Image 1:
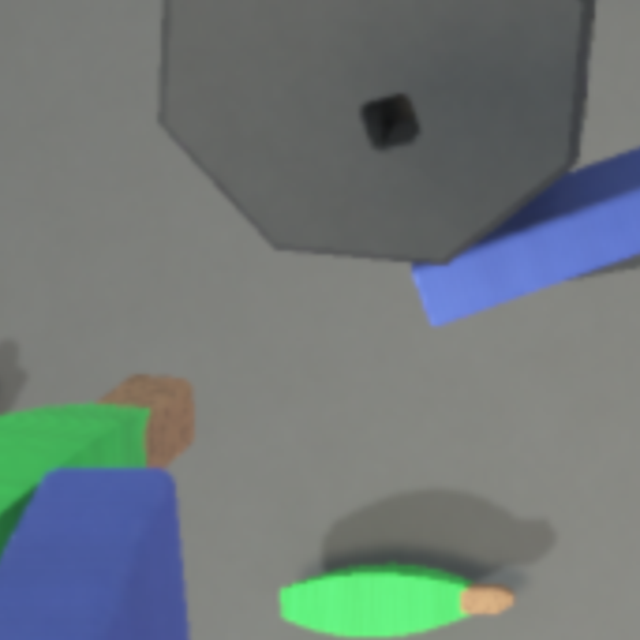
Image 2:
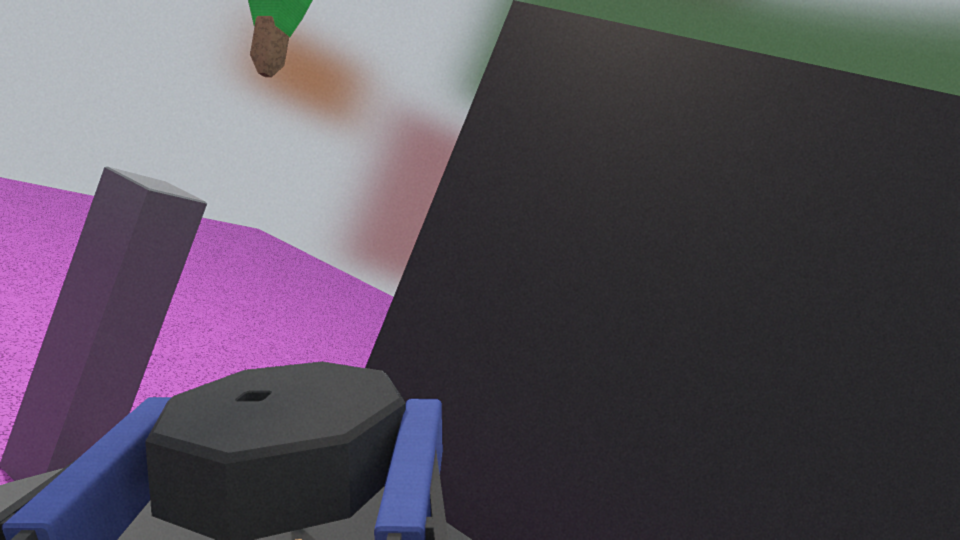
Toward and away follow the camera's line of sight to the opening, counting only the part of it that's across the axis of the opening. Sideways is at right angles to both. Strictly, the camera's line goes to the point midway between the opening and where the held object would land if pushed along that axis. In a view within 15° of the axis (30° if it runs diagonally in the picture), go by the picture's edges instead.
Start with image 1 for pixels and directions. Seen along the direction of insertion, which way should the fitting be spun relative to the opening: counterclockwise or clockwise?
It should be spun counterclockwise.
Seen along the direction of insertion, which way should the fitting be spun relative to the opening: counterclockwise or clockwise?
It should be spun counterclockwise.
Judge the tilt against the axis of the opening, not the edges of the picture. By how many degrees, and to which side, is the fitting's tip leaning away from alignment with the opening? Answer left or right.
12 degrees, right
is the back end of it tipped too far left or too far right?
left
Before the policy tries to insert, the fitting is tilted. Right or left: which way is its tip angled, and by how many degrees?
Right, 12 degrees
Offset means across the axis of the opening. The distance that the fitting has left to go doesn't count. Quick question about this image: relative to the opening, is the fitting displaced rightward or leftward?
It's displaced leftward.
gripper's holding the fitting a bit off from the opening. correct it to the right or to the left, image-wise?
to the right
